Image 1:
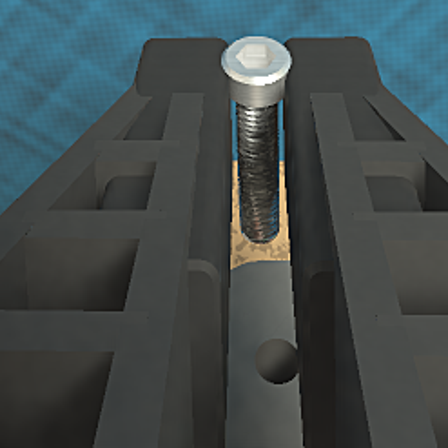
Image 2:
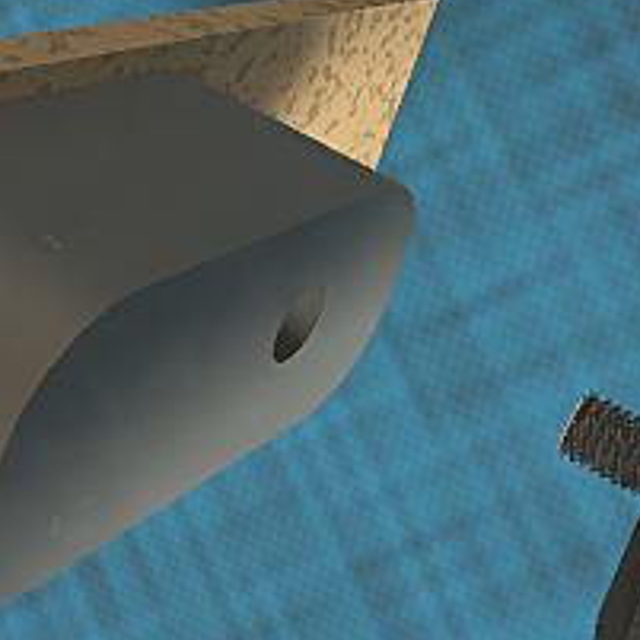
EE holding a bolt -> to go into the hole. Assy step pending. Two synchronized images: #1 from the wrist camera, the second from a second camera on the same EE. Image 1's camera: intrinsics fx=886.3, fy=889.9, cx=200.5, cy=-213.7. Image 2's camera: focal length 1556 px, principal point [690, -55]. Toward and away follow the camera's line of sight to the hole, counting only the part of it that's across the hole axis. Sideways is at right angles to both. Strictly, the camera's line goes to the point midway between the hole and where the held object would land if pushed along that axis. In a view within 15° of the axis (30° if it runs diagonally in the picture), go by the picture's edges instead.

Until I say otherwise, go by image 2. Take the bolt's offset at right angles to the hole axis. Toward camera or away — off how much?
1.8 mm away from the camera.
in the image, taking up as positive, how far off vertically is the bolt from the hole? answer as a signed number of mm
+3.1 mm
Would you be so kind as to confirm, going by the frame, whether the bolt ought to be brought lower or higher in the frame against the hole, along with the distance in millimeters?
Lower, 3.1 mm
